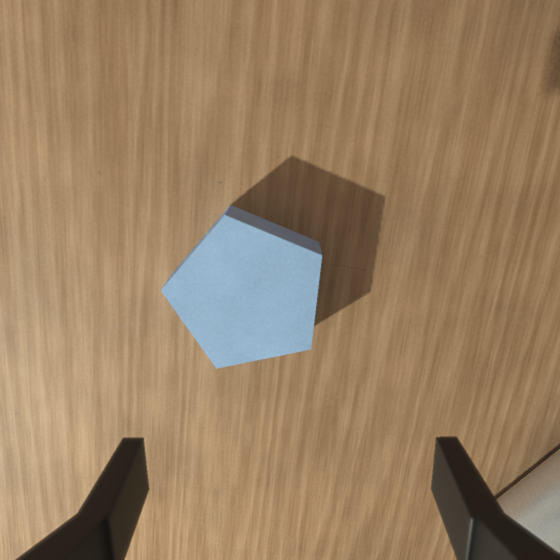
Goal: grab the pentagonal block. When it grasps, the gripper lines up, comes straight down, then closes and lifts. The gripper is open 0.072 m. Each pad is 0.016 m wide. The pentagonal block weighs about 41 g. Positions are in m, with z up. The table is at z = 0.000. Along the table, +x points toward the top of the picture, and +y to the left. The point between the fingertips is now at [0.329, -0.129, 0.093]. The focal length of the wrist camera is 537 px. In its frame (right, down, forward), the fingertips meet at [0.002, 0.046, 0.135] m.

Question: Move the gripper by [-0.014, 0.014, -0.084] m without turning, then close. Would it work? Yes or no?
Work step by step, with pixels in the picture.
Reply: Open fingertips: [166, 359] and [343, 358]
Their height above the table: 0.009 m
Way in: clear.
The fingers overlap it by 0.010 m from their tips.
They meet a corner or a slope.
That's too steep for friction to hold.
Answer: No

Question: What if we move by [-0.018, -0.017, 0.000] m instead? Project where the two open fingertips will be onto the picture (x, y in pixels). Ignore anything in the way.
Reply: [215, 521] and [491, 522]

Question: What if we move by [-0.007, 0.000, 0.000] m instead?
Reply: [148, 486] and [430, 486]

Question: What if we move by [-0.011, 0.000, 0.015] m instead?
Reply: [134, 545] and [445, 545]

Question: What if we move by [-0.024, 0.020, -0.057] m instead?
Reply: [136, 417] and [332, 417]

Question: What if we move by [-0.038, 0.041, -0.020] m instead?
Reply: [41, 524] and [273, 524]

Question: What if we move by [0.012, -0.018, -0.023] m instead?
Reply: [226, 377] and [480, 376]

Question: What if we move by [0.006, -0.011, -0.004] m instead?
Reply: [189, 435] and [472, 434]
